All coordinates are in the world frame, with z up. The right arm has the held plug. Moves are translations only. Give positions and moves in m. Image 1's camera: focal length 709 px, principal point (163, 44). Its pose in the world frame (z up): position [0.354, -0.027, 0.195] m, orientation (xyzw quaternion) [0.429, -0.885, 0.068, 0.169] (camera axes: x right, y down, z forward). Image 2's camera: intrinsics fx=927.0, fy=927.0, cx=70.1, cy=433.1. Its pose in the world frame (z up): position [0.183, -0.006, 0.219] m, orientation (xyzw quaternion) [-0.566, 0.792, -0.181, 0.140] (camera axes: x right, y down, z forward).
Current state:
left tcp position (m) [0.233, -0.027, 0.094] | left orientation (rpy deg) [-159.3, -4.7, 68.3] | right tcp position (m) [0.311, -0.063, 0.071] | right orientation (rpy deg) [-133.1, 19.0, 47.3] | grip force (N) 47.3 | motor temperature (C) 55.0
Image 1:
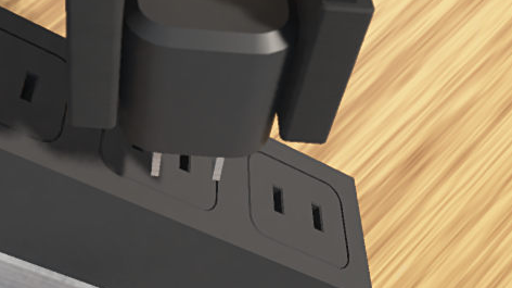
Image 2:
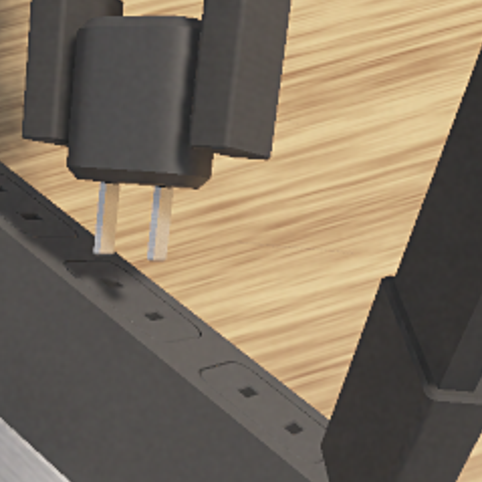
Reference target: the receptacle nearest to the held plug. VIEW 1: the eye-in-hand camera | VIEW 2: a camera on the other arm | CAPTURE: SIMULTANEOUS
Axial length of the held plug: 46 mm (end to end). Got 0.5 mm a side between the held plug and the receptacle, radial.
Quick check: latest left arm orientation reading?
[-159.3, -4.7, 68.3]
